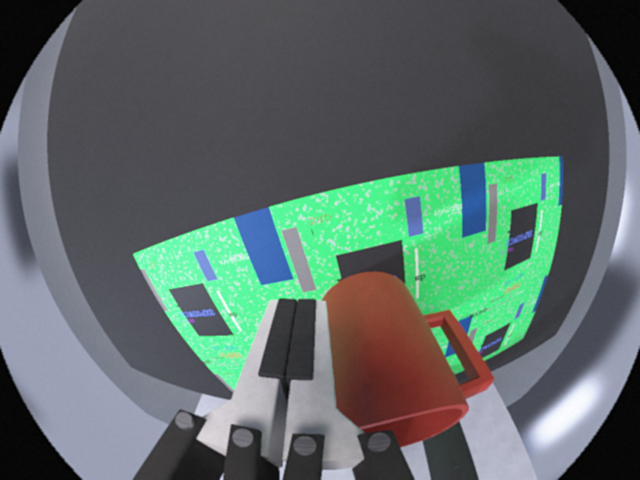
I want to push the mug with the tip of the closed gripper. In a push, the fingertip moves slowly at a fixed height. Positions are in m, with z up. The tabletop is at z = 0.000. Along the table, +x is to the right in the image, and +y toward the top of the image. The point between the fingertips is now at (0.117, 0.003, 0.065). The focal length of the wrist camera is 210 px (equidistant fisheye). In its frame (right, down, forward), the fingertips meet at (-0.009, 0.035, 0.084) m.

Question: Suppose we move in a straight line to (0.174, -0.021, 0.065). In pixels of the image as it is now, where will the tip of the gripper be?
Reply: (413, 349)

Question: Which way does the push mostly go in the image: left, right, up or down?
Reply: right

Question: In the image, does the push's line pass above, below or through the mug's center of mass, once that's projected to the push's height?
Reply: Above it

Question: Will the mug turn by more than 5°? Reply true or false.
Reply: true

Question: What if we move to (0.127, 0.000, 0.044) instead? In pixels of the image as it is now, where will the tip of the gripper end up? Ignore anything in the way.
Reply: (323, 298)

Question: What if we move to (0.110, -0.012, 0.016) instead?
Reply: (297, 287)

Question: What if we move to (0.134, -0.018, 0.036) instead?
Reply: (334, 314)
